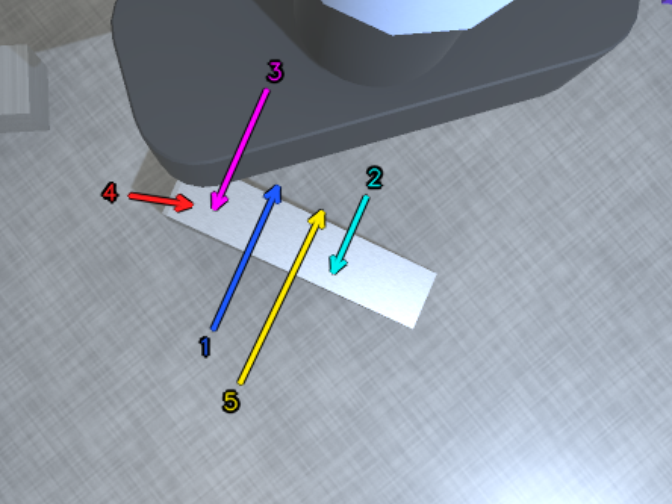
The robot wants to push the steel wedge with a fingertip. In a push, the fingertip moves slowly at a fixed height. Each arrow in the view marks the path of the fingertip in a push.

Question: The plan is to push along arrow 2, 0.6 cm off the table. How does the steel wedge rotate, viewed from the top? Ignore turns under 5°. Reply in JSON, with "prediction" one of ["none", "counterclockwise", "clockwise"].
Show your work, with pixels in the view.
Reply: The push goes from (366, 197) to (333, 271).
In the view, it goes mostly down.
The center of mass is at (270, 231).
The push's line passes right of the center of mass.
Pushing down, right of the center of mass, turns it clockwise.
Answer: {"prediction": "clockwise"}
